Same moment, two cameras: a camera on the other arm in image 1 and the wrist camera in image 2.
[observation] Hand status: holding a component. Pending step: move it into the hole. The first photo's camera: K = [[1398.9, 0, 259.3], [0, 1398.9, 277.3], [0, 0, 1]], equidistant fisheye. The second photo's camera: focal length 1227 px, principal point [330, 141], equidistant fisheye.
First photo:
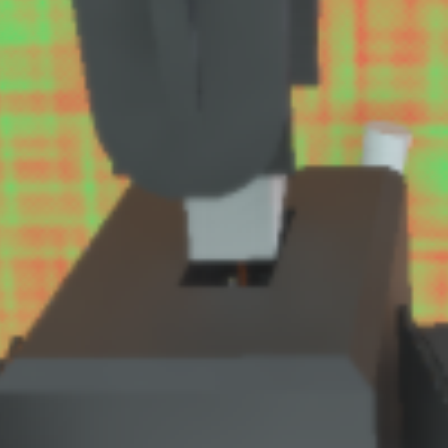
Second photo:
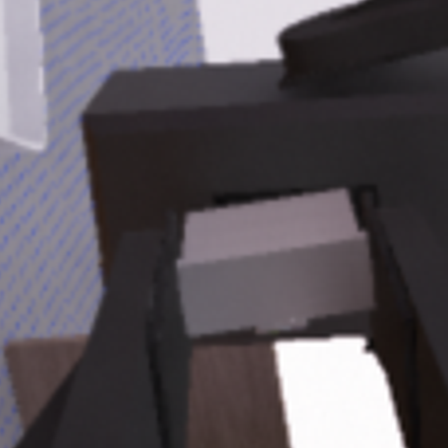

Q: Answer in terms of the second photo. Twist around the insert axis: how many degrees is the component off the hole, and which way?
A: 4.0°, counterclockwise

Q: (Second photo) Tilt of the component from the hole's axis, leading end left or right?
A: Left

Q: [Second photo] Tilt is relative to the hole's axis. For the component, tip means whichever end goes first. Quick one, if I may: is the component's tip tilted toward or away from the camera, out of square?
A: Away

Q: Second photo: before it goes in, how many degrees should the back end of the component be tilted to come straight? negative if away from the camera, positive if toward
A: -3.3°

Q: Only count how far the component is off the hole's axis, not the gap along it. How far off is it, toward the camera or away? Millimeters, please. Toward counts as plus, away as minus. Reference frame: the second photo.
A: -0.9 mm

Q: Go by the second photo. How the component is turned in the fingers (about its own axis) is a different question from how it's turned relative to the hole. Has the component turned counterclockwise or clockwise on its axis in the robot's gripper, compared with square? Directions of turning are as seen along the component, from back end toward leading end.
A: Counterclockwise

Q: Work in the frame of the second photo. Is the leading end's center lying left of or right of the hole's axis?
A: Left

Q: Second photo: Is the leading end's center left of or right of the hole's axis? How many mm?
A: Left, 3.3 mm
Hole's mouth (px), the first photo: [240, 245]
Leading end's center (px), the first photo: [242, 215]
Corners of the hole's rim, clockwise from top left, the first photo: [215, 210], [296, 208], [269, 285], [177, 287]
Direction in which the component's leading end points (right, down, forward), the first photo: [0.06, 0.88, 0.48]
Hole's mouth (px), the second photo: [297, 222]
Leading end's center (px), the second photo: [271, 230]
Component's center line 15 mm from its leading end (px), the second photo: [275, 272]
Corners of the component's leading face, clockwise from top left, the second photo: [186, 213], [345, 187], [354, 248], [198, 272]
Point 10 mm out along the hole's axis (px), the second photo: [294, 251]
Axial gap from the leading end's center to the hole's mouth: 2.1 mm
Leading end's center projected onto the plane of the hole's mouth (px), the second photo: [272, 224]
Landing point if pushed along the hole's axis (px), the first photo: [243, 233]

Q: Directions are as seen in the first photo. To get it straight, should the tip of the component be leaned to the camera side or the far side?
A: Lean it 6.0° to the camera side.
